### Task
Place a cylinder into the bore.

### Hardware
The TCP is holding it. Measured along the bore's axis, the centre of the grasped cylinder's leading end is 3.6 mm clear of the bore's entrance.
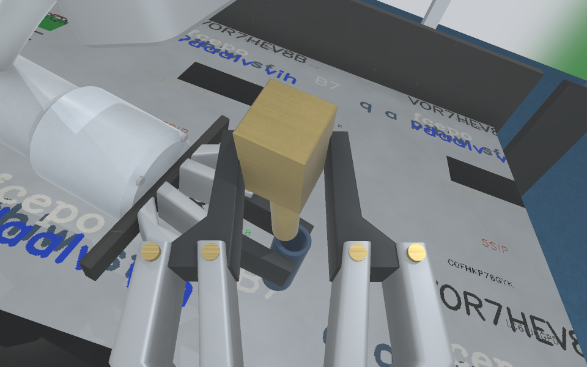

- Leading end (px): (285, 228)
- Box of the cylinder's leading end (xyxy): [272, 216, 298, 241]
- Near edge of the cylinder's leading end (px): (280, 240)
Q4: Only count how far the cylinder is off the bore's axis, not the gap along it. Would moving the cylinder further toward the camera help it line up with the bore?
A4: Yes
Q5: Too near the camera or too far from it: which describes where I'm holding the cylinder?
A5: Too far from it.
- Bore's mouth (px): (293, 238)
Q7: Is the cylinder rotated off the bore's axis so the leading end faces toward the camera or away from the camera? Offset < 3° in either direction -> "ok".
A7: Away
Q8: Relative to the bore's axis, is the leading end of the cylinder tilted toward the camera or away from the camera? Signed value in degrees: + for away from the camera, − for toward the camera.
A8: 14.9
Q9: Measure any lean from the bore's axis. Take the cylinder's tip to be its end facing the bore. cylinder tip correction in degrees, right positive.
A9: -6.1
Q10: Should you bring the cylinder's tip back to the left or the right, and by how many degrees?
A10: The left, 6.1°
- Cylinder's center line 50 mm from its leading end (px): (285, 182)
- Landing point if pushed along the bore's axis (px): (283, 232)
